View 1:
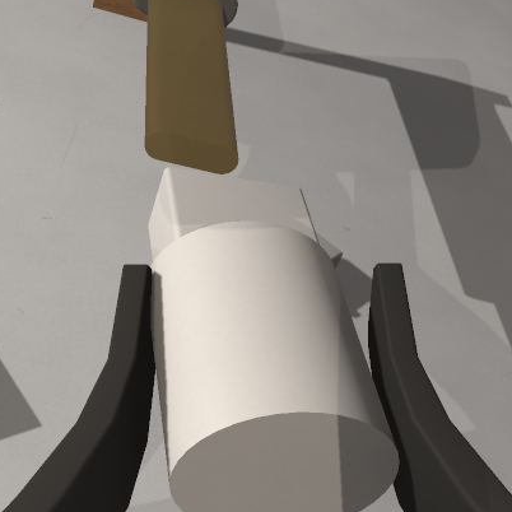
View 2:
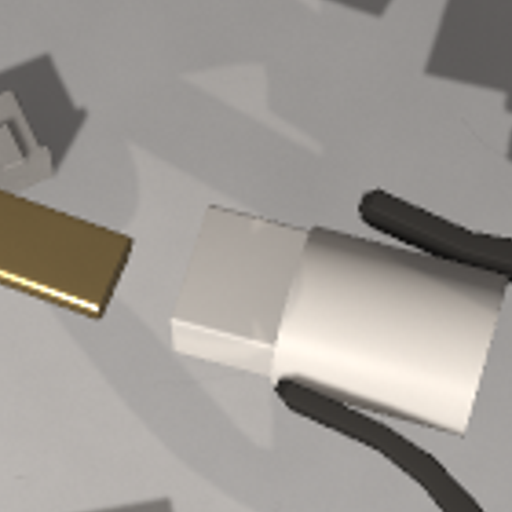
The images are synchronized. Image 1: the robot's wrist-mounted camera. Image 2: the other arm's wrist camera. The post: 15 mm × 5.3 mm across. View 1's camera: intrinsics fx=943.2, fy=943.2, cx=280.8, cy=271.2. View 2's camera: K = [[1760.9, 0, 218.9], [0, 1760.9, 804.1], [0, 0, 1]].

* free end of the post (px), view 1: x=192, y=153
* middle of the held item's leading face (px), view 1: x=225, y=207
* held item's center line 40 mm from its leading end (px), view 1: x=271, y=411
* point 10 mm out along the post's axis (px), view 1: x=193, y=191
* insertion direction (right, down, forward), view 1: [-0.10, -0.66, 0.75]
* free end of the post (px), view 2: x=115, y=279
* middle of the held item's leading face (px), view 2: x=190, y=278
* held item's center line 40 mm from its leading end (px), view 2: x=428, y=341
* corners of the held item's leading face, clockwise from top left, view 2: x=208, y=201, x=210, y=237, x=173, y=352, x=169, y=320
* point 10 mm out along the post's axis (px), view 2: x=172, y=300
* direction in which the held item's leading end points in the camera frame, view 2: [-0.96, -0.28, 0.08]
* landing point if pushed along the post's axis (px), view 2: x=127, y=255
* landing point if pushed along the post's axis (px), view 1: x=221, y=164

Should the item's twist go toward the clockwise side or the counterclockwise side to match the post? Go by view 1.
clockwise

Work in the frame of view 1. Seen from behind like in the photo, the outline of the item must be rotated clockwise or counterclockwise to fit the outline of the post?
clockwise

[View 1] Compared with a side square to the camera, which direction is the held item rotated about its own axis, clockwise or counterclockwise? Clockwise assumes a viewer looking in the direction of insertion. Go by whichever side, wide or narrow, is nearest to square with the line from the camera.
clockwise

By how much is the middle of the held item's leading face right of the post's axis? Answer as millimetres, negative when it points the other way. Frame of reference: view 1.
4.5

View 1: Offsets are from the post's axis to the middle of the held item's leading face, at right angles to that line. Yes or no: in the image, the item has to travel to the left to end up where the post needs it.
Yes

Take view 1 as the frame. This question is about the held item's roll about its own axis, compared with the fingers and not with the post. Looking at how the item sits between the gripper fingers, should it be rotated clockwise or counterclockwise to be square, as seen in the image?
Counterclockwise

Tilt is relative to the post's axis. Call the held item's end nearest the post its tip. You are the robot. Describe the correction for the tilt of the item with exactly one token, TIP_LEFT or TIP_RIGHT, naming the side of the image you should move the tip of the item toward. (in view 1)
TIP_RIGHT

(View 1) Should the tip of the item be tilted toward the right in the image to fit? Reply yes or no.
yes

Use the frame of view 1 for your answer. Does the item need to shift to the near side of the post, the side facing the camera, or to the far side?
near

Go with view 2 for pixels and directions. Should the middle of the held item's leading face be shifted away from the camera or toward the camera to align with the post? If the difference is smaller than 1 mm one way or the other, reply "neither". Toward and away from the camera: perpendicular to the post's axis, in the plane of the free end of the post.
toward

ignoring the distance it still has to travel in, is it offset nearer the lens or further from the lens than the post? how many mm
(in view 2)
further from the lens, 2.9 mm
